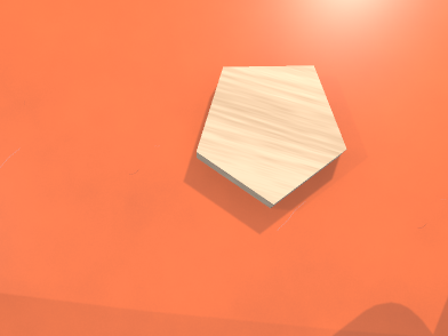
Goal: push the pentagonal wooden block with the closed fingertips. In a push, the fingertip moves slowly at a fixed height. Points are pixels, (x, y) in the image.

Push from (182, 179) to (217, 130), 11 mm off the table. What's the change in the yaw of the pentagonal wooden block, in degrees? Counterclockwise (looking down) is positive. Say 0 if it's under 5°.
-19
